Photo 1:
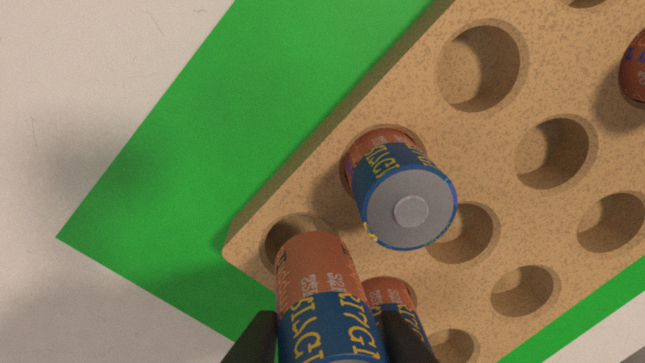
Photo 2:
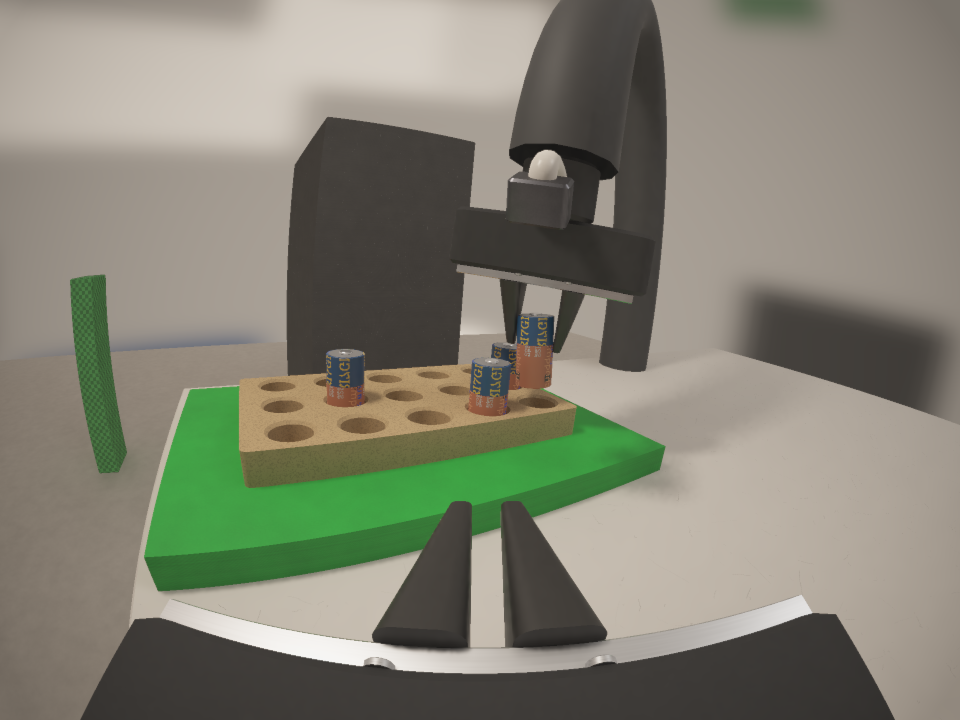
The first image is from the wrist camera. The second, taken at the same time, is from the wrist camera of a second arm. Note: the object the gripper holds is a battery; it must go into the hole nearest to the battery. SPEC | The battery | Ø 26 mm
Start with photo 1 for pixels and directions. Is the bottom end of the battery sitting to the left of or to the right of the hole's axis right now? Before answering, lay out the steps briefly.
Tip at (313, 263), hole at (300, 249)
Gap along the axis ≈ 13.1 mm
Pushed straight in, it lands at (311, 242)
Its miss has a component of 11.1 px to the right
Scale that way ≈ 2.68 px/mm
Offset = 11.1 / 2.68 = 4.1 mm
Answer: Right
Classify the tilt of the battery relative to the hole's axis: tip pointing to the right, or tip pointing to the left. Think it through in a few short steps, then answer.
Tip at (313, 263)
30 mm back along its center line: (326, 329)
If it were straight, that would be at (318, 330)
The difference has a component of 8.3 px to the right
At about 3.76 px/mm, that's 8.3 / 3.76 = 2.2 mm
Its tail end leans asin(2.2 / 30) = 4° that way, so its tip points to the left
Answer: Left
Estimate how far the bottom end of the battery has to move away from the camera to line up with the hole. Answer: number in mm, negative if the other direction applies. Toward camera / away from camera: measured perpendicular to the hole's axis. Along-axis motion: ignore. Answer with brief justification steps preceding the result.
Photo 1: tip at (313, 263), hole at (300, 249)
Photo 2: tip at (533, 384), hole at (537, 401)
Let g be the gap along the axis, d the offset away from photo 1's camera, and s the offset to the right in photo 1
s ≈ 4.1 mm
In photo 1 it looks 5.0 mm out along the axis: 0.55 g + 0.84 d - 0.02 s = 5.0
In photo 2 it looks 11.7 mm out along the axis: 0.95 g + 0.31 d + 0.03 s = 11.7
Solving: g = 13.0 mm, d = -2.5 mm
Answer: 2.5
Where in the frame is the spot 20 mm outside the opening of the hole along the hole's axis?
(301, 283)
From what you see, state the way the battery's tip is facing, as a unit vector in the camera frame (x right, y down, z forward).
[-0.14, -0.39, 0.91]
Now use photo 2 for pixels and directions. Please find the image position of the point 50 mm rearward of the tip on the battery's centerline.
(535, 315)
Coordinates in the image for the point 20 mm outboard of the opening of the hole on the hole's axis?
(540, 374)
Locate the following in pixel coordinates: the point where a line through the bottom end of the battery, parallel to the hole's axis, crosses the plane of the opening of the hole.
(531, 401)
